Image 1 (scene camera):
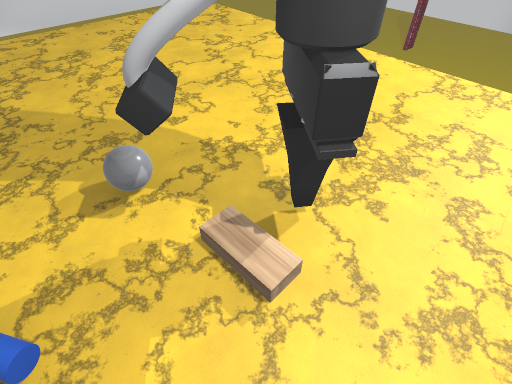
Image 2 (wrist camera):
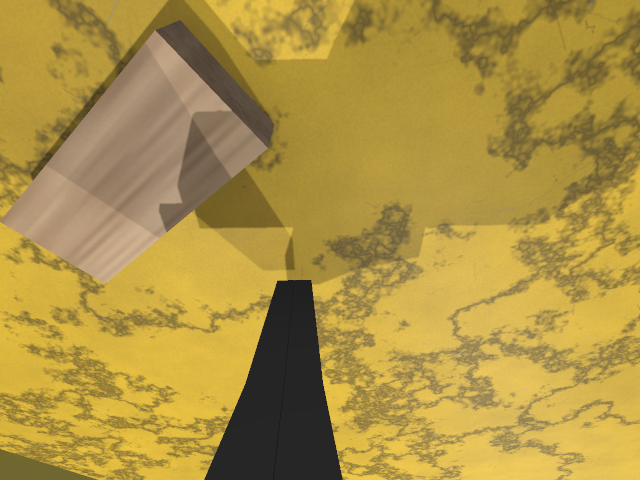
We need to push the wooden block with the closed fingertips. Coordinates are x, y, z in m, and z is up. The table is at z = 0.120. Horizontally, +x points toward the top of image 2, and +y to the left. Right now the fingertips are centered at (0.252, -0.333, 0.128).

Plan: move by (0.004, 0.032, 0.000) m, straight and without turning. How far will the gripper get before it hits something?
All the way

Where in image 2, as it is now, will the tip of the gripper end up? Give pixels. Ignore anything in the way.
(210, 285)
